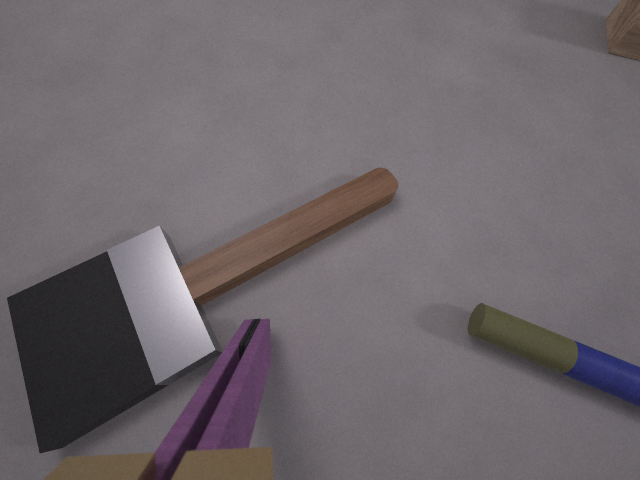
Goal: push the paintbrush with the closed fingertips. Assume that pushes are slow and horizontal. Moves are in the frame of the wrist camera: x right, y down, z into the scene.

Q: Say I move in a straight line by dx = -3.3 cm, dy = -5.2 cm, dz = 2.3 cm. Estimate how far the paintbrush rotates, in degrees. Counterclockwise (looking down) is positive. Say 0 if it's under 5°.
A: 29
